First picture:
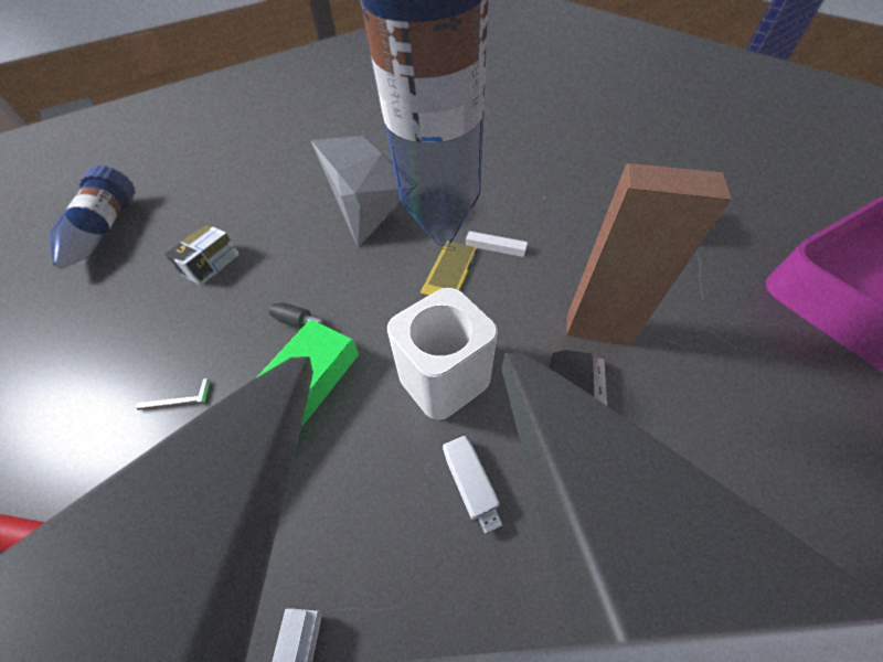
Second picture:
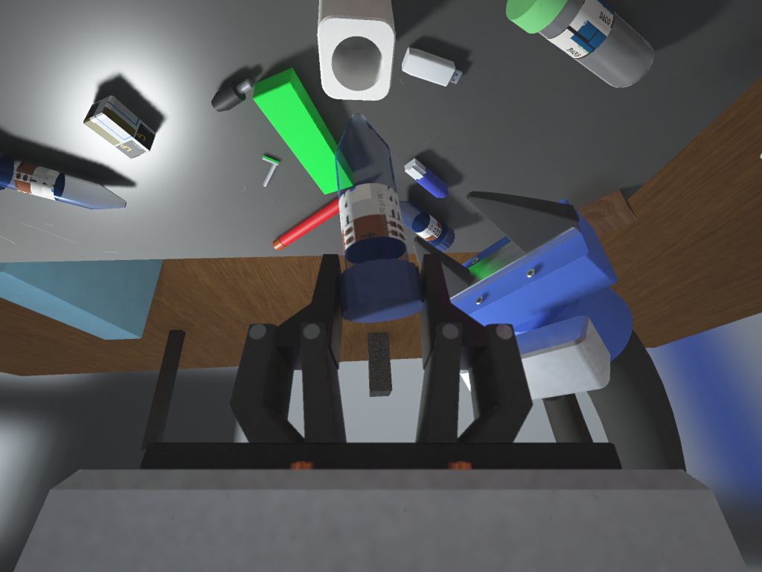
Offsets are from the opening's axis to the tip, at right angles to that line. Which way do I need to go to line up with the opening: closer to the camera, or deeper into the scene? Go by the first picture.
Closer to the camera.

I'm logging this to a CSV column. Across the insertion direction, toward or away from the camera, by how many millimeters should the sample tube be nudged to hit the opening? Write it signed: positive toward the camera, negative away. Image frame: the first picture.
3.3

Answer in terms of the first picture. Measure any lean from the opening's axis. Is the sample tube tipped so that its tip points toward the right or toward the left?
Its tip points toward the right.

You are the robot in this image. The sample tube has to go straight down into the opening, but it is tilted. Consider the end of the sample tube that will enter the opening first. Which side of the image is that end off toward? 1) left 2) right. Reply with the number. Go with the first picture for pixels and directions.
2

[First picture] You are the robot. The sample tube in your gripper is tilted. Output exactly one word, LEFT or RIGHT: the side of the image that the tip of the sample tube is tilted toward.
RIGHT

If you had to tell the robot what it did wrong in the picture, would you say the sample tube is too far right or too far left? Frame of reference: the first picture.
I'd say it's too far right.

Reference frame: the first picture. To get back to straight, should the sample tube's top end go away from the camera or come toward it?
Away

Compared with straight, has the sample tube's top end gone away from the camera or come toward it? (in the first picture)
Toward
